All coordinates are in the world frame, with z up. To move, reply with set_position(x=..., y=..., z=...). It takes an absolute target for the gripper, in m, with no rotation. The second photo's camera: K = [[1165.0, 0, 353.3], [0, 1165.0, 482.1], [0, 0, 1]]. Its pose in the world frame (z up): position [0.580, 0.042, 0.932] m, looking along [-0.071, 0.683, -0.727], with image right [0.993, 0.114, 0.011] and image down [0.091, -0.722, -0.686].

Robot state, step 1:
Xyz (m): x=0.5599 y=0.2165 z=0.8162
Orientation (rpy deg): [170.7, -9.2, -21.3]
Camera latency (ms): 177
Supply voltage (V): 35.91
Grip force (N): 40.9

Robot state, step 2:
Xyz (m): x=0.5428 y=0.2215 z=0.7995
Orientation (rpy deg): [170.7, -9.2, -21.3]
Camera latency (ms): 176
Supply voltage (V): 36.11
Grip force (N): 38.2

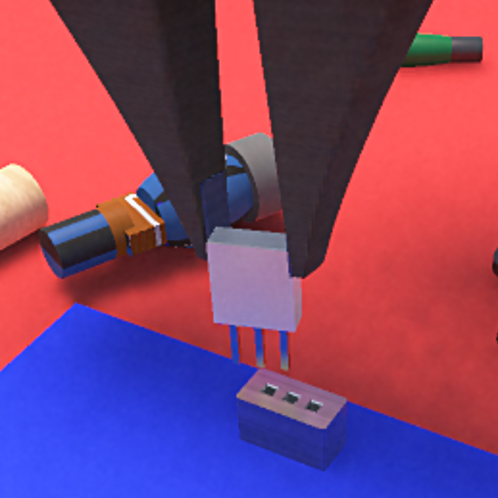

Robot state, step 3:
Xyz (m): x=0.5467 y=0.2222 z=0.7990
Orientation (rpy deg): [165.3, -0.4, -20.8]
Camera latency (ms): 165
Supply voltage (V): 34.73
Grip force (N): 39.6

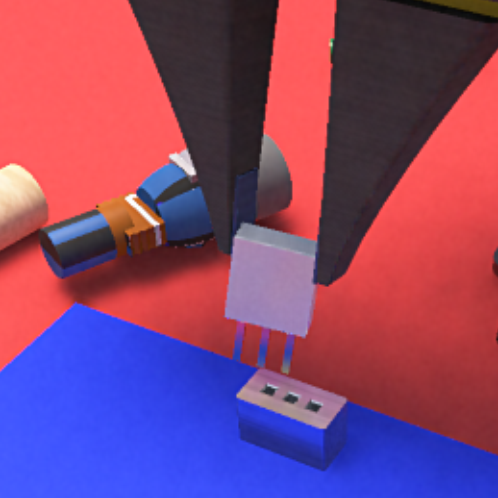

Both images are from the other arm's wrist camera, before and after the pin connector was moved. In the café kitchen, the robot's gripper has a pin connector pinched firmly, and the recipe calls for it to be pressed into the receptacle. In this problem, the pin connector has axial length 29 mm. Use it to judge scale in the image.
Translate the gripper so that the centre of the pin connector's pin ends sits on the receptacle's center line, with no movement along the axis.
set_position(x=0.5537, y=0.2164, z=0.7990)
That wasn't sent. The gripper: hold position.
set_position(x=0.5467, y=0.2222, z=0.7990)
